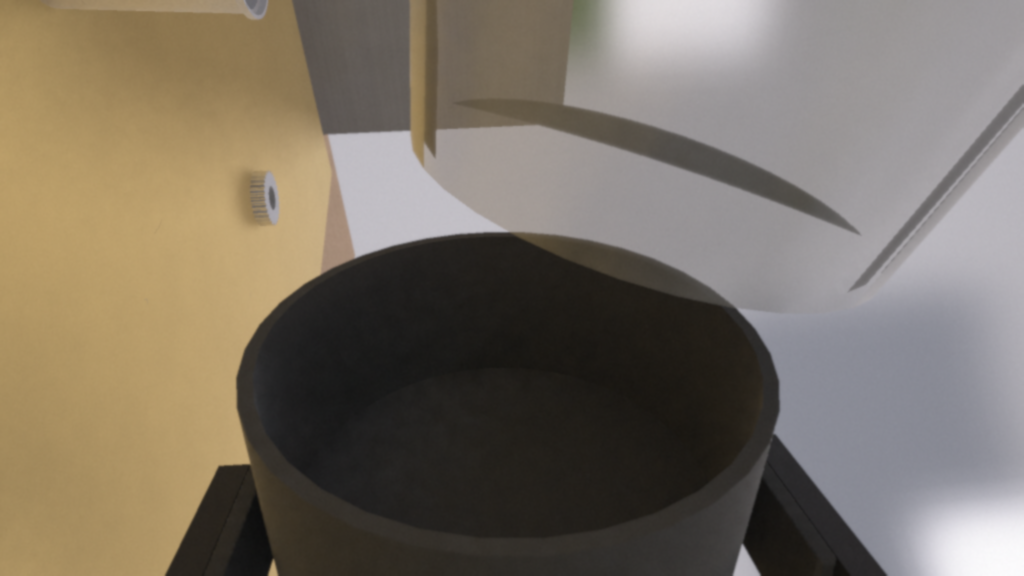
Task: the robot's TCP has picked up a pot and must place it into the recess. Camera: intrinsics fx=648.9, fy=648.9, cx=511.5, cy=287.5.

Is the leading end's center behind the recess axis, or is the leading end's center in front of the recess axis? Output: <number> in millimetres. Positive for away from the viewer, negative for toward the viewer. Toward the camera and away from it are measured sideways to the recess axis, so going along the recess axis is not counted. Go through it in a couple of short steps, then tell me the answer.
Leading end at [642, 182], recess at [509, 338]
Gap along the axis ≈ 19.7 mm
Pushed straight in, it lands at [624, 329]
Its miss has a component of 18.1 px away from the viewer
Scale that way ≈ 4.36 px/mm
Offset = 18.1 / 4.36 = 4.2 mm
So: 4.2
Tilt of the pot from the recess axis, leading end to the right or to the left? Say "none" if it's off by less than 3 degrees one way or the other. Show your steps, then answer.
Leading end at [642, 182]
10 mm back along its center line: [673, 95]
If it were straight, that would be at [653, 92]
The difference has a component of 21.0 px to the right
At about 9.63 px/mm, that's 21.0 / 9.63 = 2.2 mm
Its back end leans asin(2.2 / 10) = 13° that way, so its leading end points to the left
So: Left
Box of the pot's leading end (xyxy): [412, 103, 880, 312]
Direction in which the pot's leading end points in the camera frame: [-0.24, 0.85, 0.48]
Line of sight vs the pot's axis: 73 degrees
